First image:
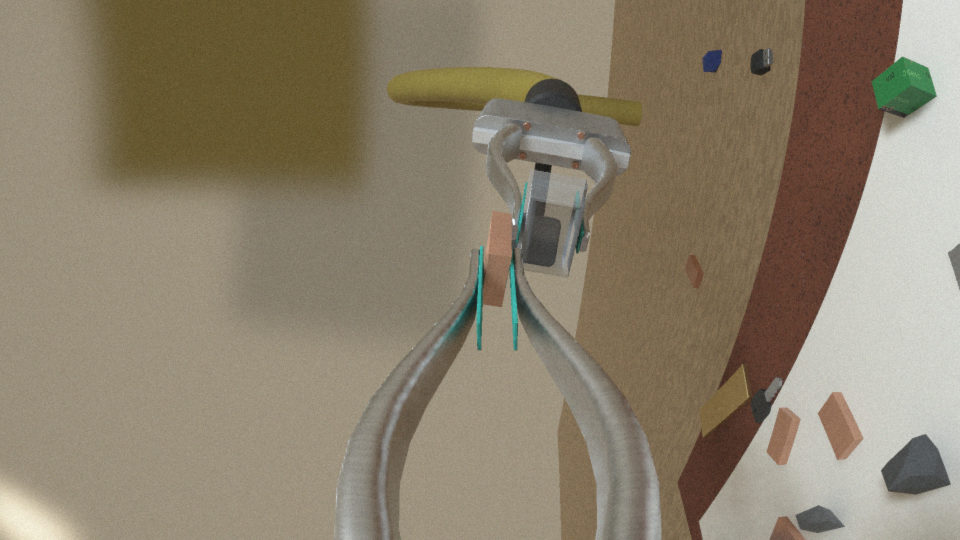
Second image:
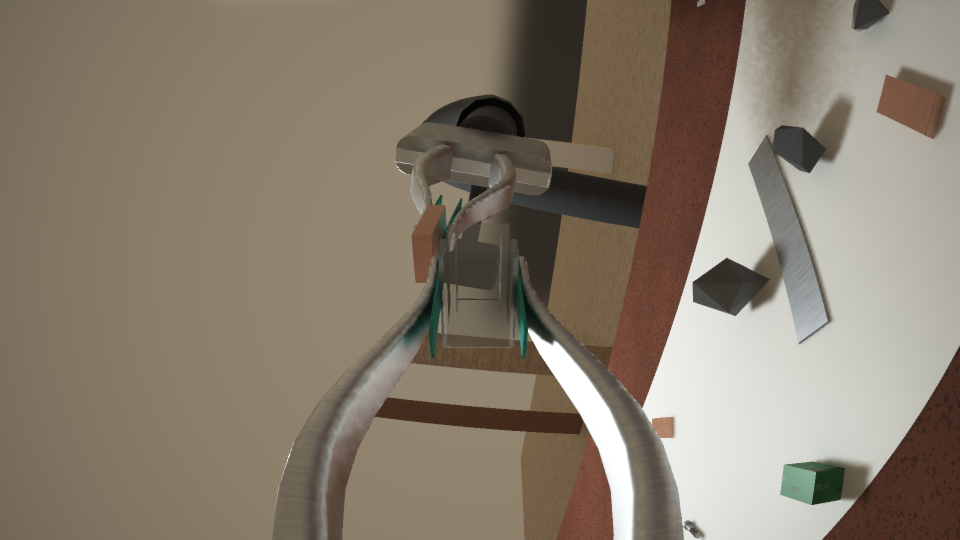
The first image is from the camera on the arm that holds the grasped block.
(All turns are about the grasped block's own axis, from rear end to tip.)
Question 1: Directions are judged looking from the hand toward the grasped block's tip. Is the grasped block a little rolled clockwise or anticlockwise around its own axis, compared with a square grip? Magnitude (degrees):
clockwise, 9 deg

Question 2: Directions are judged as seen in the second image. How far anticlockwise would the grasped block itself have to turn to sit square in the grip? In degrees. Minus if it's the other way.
-9
